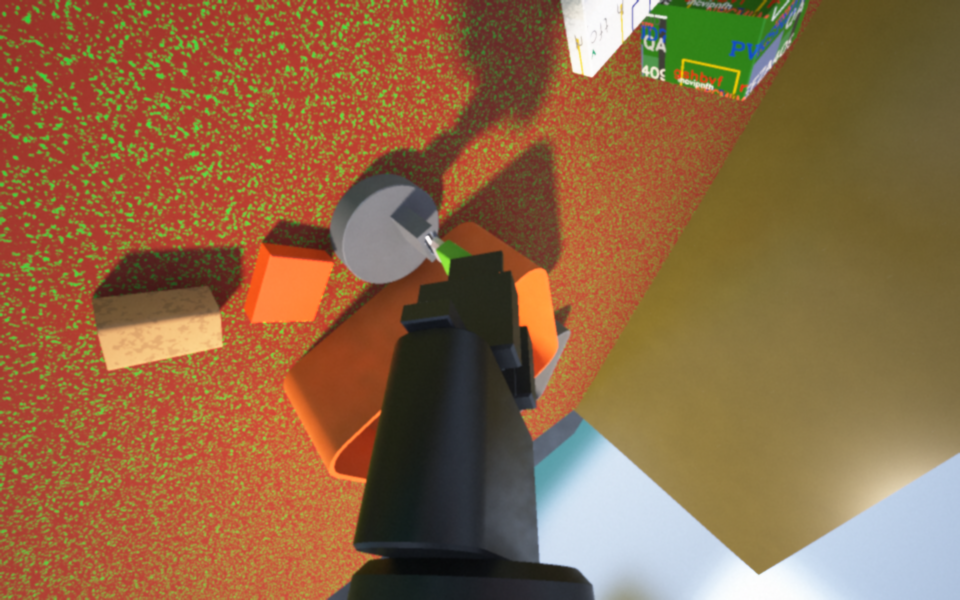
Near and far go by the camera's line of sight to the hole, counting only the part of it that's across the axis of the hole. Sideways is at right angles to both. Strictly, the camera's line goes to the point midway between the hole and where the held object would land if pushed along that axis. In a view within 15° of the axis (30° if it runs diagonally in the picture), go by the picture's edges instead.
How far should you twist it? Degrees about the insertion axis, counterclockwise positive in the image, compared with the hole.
+6
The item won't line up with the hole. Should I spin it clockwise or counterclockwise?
Spin it 6° counterclockwise.
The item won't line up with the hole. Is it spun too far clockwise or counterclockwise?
It's spun 6° too far clockwise.
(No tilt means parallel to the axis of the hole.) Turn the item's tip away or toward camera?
toward
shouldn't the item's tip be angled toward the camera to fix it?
yes
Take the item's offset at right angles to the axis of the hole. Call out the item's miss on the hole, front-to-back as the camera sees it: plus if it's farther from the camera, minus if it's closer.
+1.6 mm
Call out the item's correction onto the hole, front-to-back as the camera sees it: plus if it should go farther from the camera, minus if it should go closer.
-1.6 mm
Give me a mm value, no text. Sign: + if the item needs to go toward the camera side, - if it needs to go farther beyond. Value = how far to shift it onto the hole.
1.6
